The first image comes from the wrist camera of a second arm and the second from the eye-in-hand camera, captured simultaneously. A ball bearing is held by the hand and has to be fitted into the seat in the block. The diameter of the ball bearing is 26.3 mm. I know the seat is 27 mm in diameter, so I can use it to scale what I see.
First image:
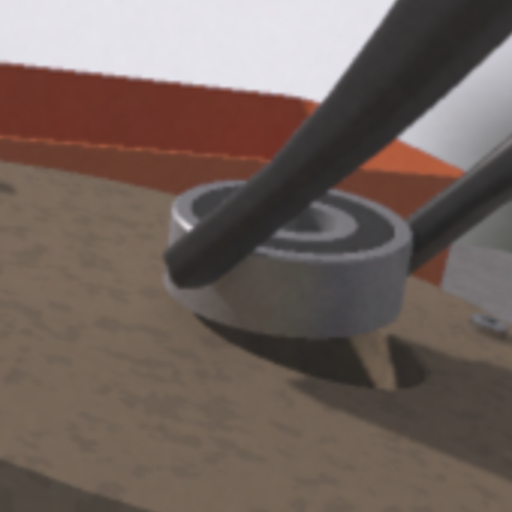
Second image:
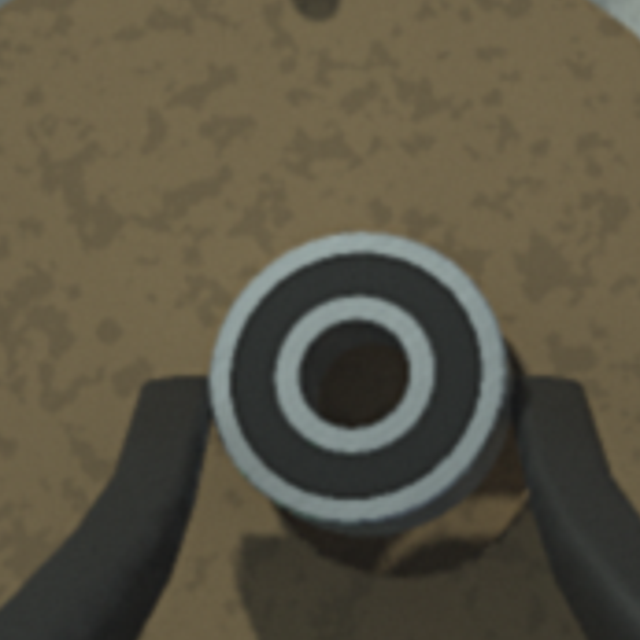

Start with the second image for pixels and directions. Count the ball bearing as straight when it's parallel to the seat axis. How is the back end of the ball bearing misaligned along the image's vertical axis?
Tilted up
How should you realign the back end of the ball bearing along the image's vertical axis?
Tilt it down
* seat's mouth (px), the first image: (311, 335)
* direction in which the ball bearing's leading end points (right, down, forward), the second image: [0.18, 0.30, 0.94]
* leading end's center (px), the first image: (284, 290)
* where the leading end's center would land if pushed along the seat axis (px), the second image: (371, 402)
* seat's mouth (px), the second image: (401, 435)
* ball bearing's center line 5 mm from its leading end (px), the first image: (289, 248)
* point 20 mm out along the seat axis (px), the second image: (407, 404)
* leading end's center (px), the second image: (371, 395)
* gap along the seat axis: 4.1 mm
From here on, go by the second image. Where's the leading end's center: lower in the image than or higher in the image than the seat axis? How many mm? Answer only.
higher, 3.2 mm
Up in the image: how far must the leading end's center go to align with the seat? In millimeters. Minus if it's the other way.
-3.2
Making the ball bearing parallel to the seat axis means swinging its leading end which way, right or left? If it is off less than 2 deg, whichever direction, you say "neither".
left
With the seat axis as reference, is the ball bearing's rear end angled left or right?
left
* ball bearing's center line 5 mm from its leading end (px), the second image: (361, 383)
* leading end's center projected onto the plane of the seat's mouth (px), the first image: (273, 324)
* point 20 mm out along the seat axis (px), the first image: (365, 167)
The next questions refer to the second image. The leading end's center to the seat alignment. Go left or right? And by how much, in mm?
right, 2.9 mm
